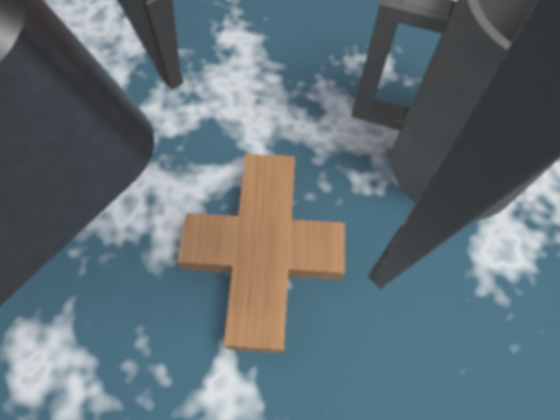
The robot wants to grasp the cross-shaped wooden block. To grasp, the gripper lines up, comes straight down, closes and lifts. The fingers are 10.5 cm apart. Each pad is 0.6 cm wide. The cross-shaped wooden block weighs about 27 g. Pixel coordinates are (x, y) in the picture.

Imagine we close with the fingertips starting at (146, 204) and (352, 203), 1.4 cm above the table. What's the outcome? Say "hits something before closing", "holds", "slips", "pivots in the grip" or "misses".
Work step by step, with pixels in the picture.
Way in: clear.
Between the pads: nothing. They close 0.3 cm short of it.
Answer: misses
